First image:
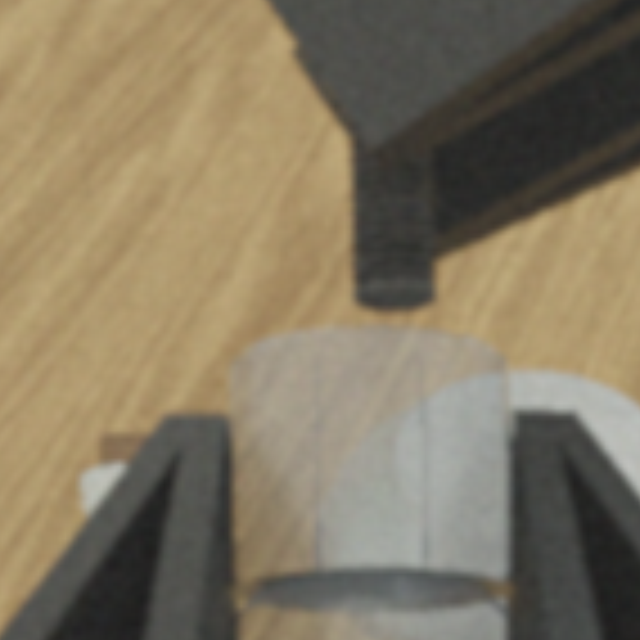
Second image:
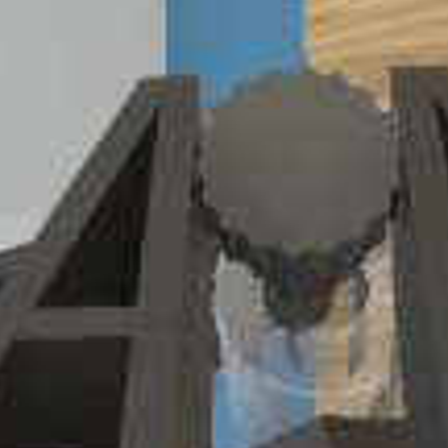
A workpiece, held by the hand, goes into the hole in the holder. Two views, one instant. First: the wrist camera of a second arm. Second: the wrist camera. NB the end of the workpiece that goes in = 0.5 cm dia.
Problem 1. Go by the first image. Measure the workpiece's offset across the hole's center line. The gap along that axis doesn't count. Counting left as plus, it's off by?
-1.5 mm
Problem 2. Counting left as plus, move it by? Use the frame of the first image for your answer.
1.5 mm
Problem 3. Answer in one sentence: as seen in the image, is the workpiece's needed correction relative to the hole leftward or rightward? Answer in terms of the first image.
Its needed correction is leftward.
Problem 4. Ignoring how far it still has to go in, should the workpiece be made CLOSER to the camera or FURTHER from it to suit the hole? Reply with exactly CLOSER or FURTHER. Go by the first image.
FURTHER
